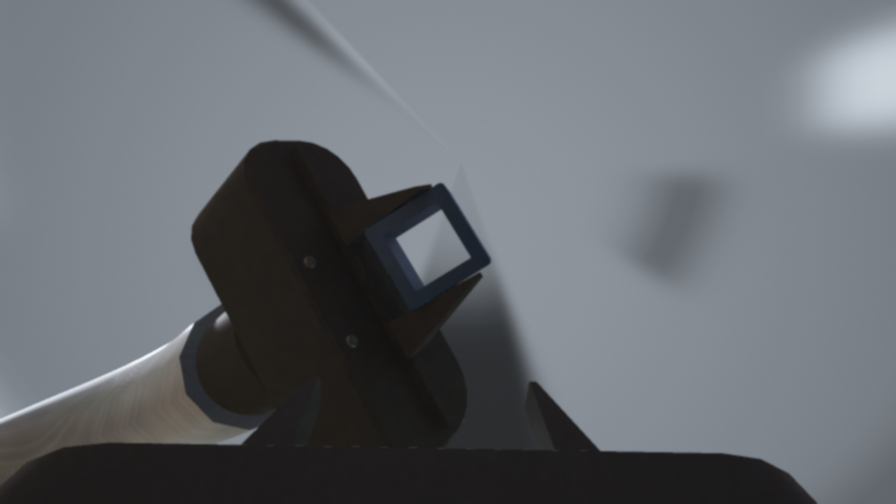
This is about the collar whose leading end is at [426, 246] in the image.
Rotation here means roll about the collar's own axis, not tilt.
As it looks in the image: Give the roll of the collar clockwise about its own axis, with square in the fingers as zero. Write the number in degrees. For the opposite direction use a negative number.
-2

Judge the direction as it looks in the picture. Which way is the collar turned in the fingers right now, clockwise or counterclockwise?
counterclockwise

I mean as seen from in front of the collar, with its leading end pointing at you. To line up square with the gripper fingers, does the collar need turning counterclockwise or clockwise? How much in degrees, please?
2° clockwise
